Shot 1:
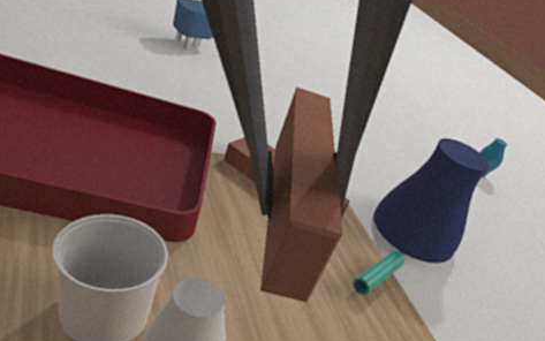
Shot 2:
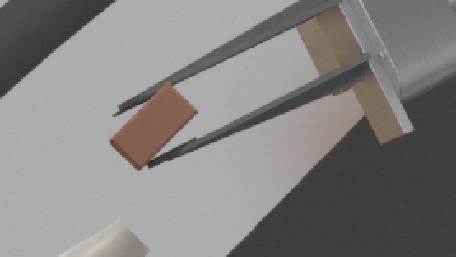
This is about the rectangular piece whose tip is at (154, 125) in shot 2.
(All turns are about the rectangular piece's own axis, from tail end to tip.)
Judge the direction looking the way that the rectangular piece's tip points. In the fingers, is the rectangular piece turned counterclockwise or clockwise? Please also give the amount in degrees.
Clockwise, 18°
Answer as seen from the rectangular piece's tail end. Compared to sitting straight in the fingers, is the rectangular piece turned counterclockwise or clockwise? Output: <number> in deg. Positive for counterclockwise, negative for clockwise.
-18
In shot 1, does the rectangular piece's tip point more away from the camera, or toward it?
Away
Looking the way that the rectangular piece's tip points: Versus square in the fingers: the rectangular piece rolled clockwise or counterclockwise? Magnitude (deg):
Clockwise, 18°
